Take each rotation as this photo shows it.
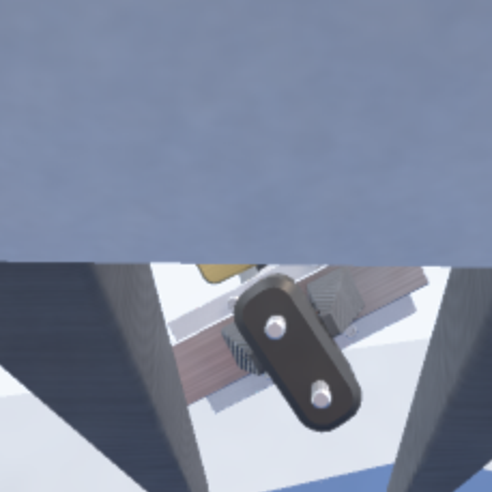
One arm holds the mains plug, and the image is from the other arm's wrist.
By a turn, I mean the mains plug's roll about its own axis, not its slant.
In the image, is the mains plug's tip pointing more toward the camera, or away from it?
toward

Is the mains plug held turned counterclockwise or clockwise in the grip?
counterclockwise

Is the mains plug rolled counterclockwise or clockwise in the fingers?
counterclockwise
